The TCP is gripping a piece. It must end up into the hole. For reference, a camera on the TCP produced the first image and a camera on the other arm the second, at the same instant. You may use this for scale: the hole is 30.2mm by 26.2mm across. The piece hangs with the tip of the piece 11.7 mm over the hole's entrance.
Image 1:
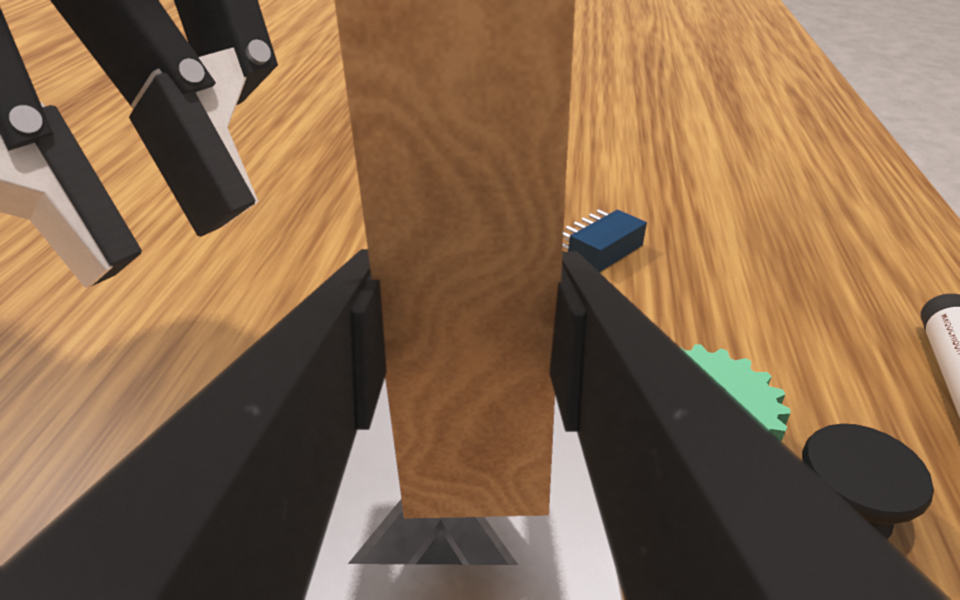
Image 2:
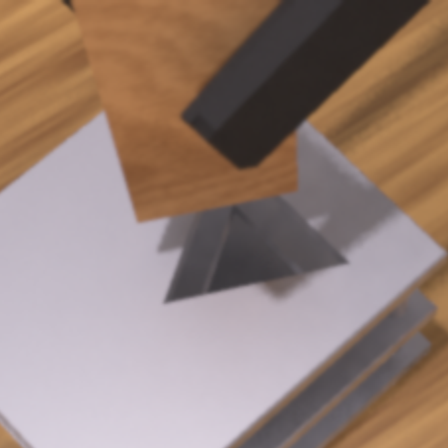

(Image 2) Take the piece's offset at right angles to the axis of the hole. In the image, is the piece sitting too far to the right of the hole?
No
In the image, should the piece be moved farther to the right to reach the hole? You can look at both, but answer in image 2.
Yes
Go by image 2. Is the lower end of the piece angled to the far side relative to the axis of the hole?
Yes
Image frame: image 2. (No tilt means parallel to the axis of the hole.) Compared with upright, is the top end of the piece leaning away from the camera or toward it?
toward
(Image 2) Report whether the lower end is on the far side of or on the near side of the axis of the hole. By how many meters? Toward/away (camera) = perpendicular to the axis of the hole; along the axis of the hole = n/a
0.0065 m to the far side
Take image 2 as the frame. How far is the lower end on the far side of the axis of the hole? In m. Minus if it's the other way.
0.0065
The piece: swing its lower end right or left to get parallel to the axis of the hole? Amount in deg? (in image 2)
1° right
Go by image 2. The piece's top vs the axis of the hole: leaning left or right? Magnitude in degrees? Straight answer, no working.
1° right
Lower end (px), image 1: (476, 483)
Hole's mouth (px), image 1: (435, 523)
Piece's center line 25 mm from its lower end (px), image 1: (472, 378)
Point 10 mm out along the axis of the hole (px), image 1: (434, 487)
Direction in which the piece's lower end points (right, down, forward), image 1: [0.02, 0.81, 0.58]
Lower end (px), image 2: (208, 165)
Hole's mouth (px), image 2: (245, 234)
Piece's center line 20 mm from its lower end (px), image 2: (197, 95)
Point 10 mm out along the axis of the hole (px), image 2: (240, 204)
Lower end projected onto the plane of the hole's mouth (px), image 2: (215, 202)
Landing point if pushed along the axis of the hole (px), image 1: (475, 525)
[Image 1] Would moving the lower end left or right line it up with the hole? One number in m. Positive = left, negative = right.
0.0075
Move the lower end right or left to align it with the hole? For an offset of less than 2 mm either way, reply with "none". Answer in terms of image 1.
Left
